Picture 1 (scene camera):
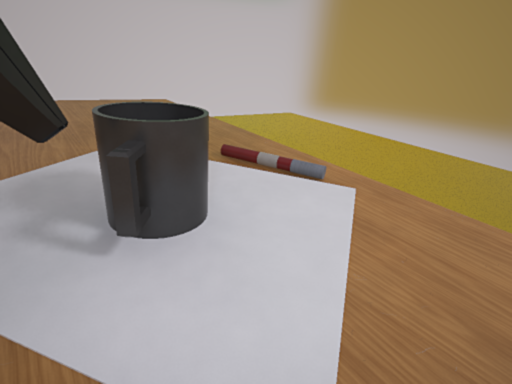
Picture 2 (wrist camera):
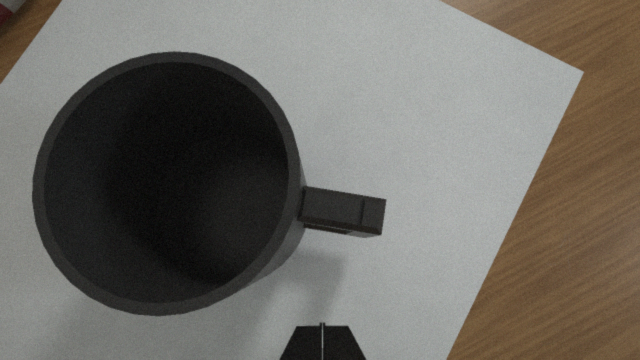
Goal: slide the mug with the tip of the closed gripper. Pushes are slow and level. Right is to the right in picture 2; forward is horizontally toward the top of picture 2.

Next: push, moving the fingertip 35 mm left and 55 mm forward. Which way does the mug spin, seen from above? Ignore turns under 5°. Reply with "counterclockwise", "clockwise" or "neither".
counterclockwise
